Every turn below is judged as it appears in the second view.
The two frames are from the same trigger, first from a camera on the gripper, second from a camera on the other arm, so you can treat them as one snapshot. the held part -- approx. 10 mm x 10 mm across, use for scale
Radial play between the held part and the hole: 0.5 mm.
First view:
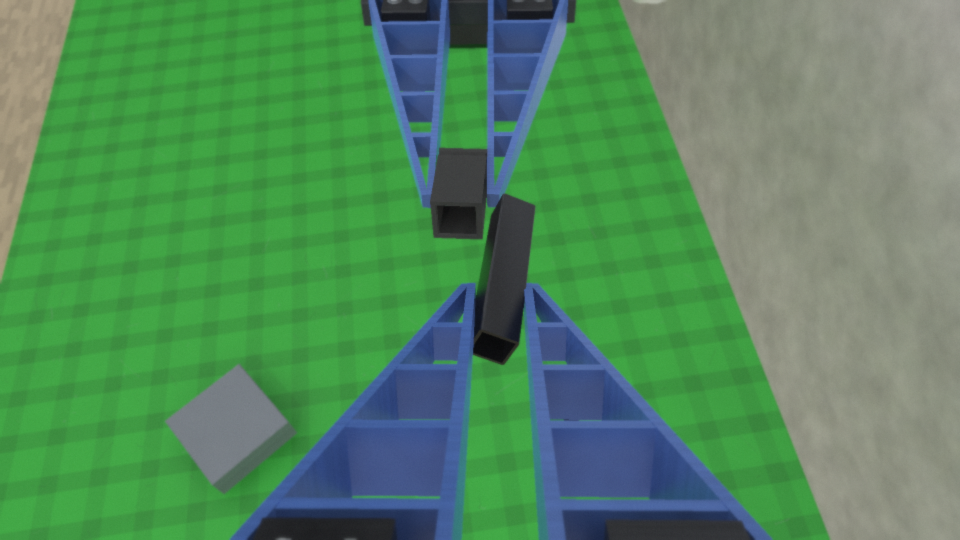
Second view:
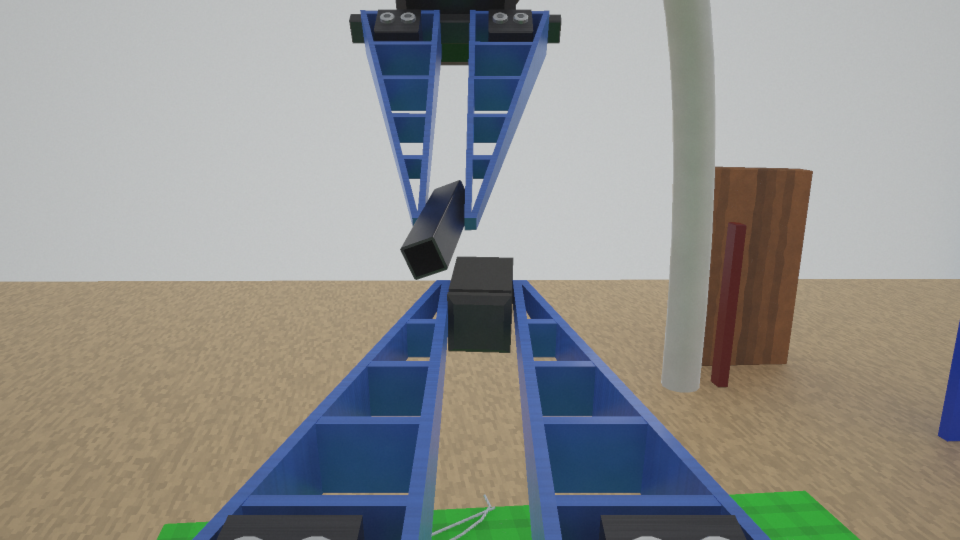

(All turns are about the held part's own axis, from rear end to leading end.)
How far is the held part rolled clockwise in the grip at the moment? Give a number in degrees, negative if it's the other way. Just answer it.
-23
